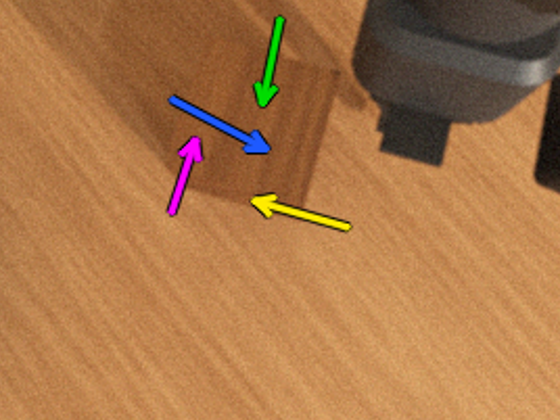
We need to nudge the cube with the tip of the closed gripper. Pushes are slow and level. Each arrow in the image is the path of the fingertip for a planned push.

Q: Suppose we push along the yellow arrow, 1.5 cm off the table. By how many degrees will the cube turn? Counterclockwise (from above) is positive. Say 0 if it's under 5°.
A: -25
